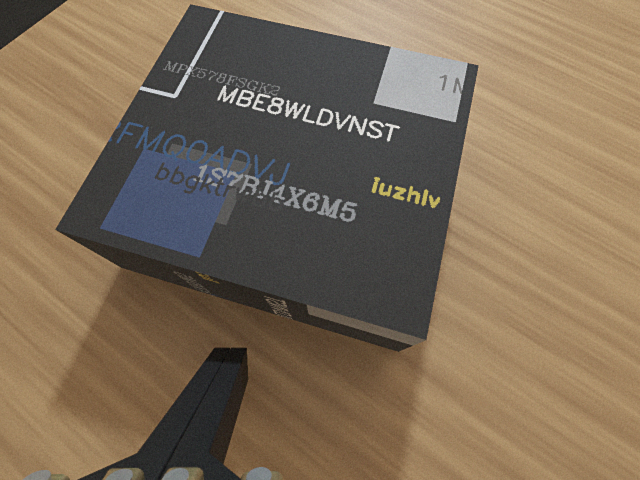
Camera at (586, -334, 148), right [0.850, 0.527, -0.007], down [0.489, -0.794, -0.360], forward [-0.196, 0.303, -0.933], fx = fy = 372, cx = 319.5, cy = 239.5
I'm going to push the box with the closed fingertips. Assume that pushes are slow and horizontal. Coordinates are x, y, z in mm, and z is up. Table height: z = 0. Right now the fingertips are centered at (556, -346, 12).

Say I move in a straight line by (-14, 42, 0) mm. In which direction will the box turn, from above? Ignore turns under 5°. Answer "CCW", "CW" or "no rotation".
no rotation

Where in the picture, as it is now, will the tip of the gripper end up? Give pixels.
(266, 248)
